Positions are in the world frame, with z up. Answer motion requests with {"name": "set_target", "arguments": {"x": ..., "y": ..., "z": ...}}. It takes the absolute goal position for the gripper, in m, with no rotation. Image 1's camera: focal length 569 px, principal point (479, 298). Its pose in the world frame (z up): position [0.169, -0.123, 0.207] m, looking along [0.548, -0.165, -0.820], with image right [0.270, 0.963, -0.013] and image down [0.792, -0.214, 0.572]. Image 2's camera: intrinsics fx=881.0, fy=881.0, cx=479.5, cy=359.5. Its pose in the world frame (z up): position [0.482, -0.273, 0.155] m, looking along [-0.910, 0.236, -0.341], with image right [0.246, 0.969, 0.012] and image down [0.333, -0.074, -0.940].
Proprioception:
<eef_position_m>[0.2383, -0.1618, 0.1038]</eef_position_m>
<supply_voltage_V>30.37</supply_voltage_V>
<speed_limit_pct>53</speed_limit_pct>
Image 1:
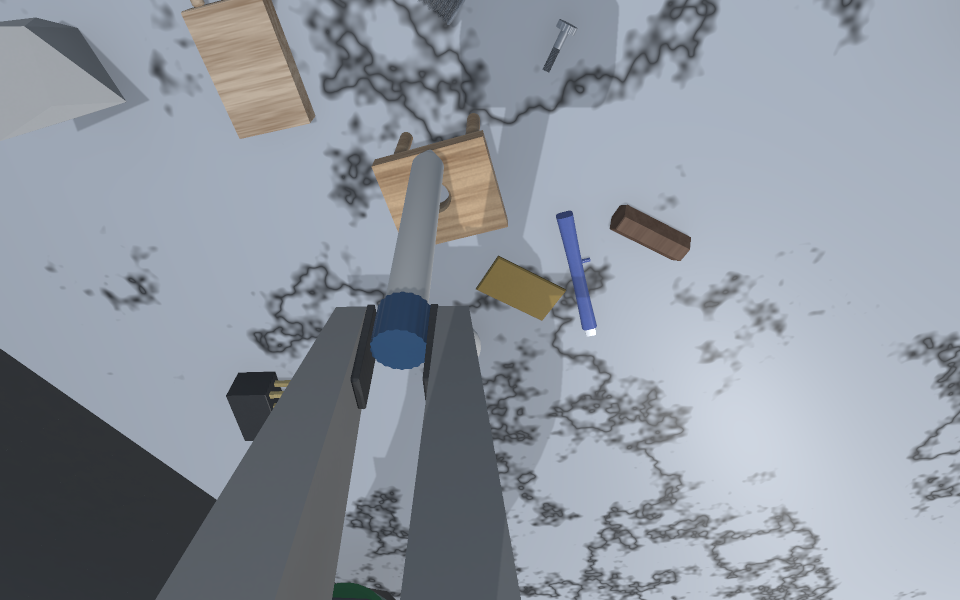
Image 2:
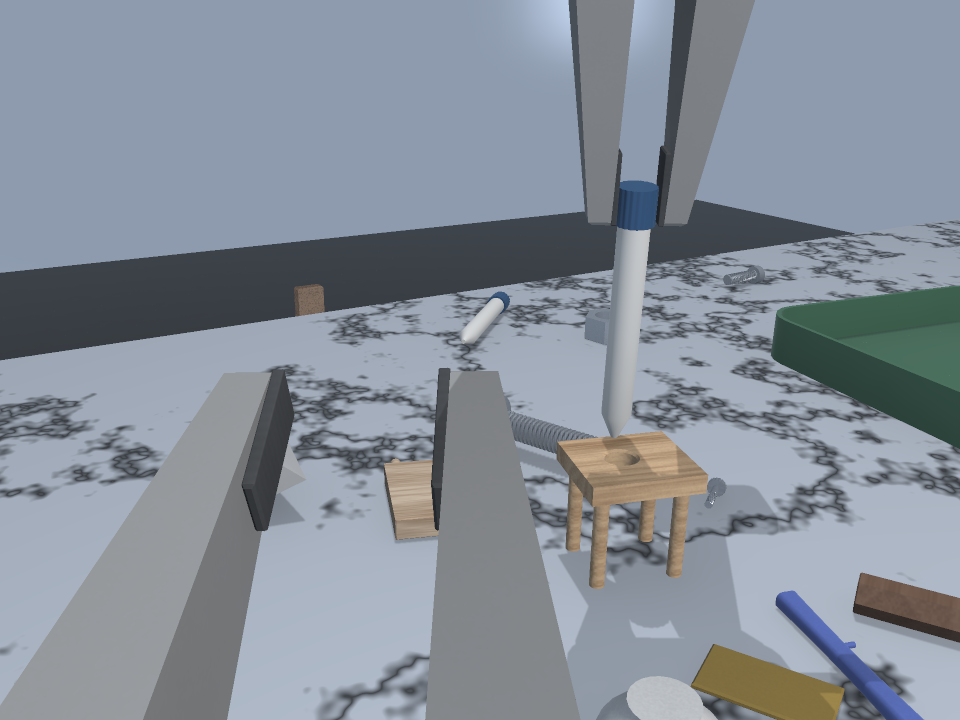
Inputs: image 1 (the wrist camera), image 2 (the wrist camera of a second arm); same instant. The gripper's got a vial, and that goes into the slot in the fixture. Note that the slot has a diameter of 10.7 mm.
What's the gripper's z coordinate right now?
0.1038 m

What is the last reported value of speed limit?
53%
